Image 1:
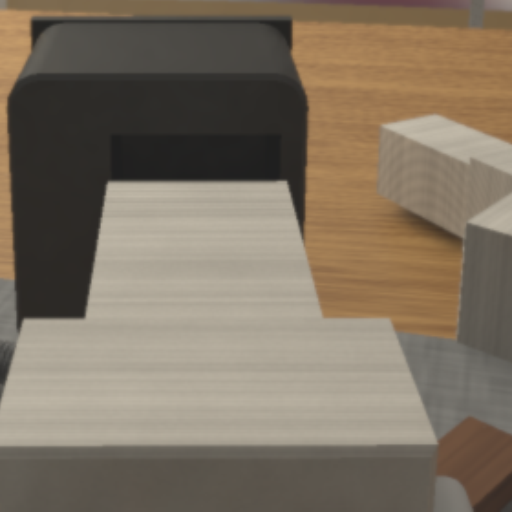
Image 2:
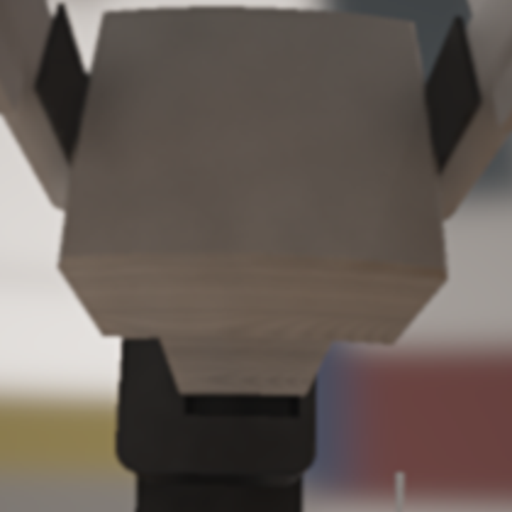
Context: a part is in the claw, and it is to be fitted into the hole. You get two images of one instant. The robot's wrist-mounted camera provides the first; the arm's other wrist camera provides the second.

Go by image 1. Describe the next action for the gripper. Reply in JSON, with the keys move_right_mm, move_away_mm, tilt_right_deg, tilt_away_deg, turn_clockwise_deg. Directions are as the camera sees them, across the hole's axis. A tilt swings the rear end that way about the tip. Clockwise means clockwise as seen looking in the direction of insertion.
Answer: {"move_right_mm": 0.0, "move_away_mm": 0.3, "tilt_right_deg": 0, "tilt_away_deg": 0, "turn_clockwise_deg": 0}
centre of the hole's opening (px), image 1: (195, 213)
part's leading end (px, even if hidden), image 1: (196, 261)
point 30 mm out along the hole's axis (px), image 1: (197, 269)
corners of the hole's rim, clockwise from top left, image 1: (110, 134), (281, 134), (277, 289), (113, 289)
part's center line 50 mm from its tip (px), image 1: (202, 389)
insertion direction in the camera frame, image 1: [0.00, -0.27, 0.96]
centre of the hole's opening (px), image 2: (242, 360)
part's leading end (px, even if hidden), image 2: (243, 335)
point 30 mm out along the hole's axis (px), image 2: (244, 332)
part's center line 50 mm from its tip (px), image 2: (247, 264)
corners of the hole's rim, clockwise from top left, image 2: (188, 307), (299, 310), (299, 417), (183, 415)
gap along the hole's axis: 26.5 mm
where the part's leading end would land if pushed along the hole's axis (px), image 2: (242, 360)
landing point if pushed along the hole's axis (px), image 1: (195, 212)
